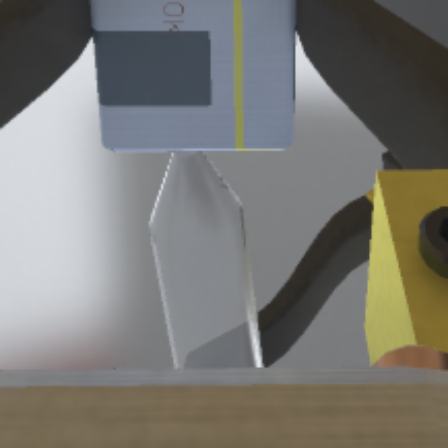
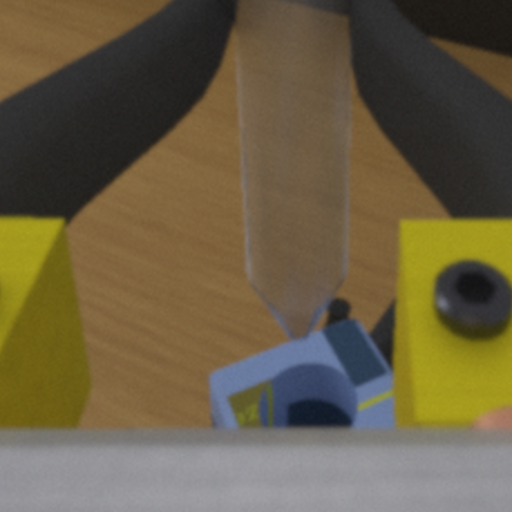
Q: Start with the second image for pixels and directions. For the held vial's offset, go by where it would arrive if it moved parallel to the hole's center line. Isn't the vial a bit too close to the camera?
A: No
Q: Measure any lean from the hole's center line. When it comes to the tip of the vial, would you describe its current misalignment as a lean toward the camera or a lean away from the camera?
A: Away
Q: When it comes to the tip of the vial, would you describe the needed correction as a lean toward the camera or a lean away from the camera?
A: Toward
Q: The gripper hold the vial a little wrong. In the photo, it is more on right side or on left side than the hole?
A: Left side
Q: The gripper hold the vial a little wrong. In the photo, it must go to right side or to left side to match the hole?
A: Right side
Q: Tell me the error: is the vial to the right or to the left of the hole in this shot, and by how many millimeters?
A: To the left, 2 millimeters
